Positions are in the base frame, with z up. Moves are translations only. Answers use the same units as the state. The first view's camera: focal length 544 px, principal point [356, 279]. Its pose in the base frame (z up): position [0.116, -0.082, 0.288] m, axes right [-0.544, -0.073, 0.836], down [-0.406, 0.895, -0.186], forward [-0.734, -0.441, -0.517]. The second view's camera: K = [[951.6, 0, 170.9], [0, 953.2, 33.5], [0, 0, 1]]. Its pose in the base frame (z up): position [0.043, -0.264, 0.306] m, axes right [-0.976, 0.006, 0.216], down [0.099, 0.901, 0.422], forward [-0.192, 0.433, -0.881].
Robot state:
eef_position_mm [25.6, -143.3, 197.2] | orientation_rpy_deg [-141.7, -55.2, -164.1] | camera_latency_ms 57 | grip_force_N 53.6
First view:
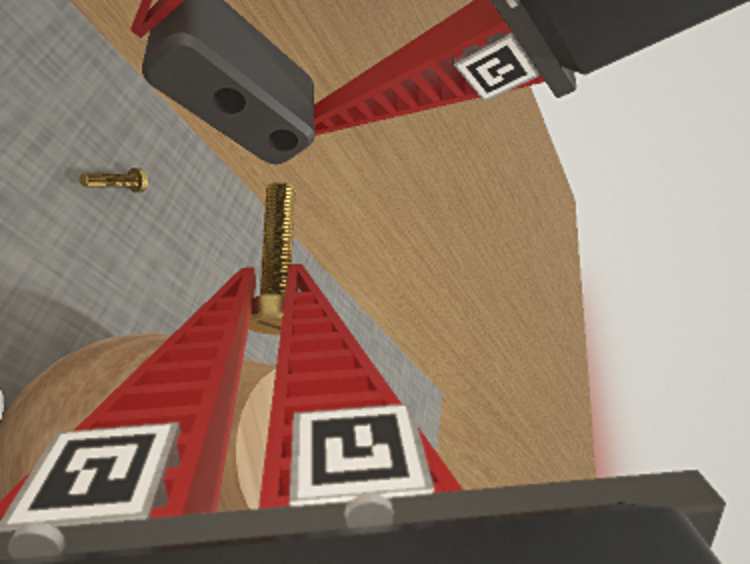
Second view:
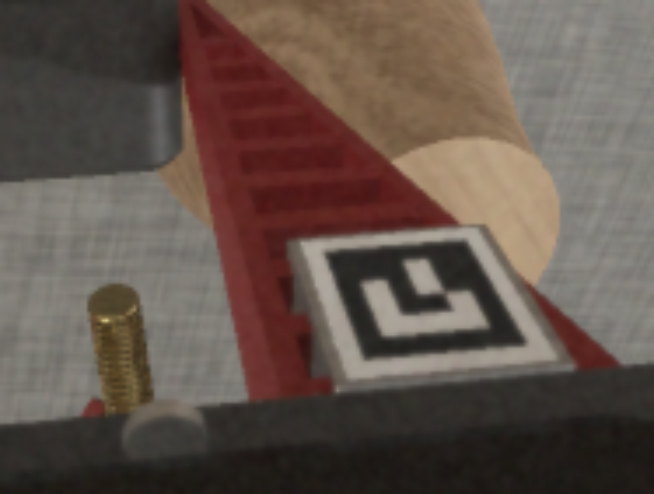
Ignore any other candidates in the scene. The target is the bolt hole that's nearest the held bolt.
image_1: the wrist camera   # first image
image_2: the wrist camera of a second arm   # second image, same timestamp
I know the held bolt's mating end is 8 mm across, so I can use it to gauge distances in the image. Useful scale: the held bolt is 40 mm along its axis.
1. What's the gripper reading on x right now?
25.6 mm
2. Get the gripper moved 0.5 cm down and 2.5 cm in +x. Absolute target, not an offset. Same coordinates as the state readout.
[50.6, -143.3, 192.2]
